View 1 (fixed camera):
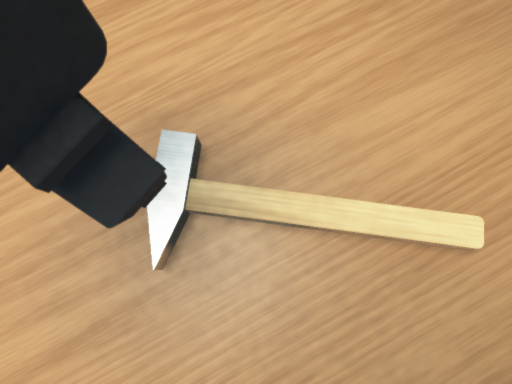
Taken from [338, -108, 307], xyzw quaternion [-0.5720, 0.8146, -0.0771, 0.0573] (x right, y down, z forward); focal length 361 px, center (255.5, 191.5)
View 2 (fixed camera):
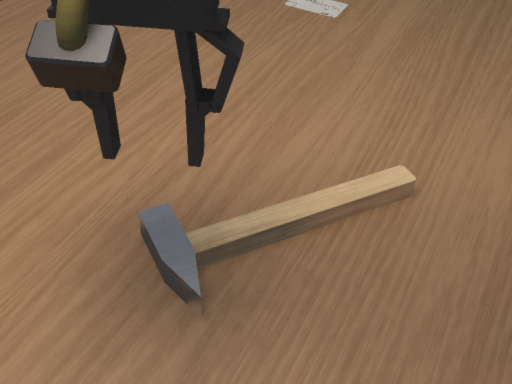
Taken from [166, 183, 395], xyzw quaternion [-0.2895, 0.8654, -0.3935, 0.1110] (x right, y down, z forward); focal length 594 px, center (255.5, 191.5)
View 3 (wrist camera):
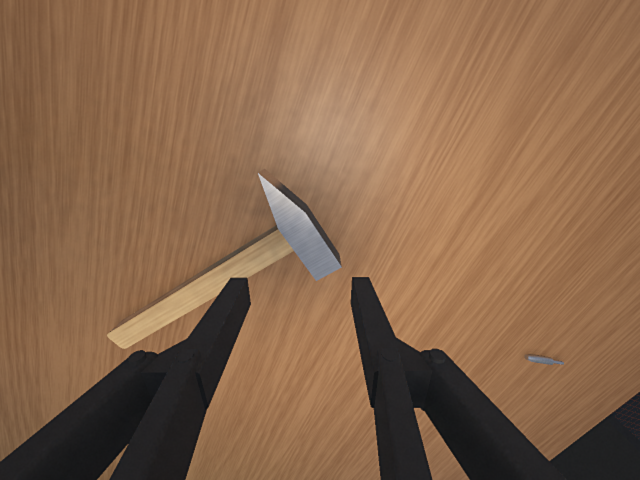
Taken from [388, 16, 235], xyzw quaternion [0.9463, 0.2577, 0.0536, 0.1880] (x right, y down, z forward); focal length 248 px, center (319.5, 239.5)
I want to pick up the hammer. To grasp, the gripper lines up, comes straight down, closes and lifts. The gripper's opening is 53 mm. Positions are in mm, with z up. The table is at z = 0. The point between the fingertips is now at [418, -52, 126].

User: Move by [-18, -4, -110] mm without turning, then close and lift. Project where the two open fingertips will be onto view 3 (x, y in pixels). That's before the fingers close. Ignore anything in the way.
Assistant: [260, 217] and [318, 217]

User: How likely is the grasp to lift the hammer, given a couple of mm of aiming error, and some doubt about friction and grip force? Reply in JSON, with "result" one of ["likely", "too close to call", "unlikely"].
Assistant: {"result": "too close to call"}
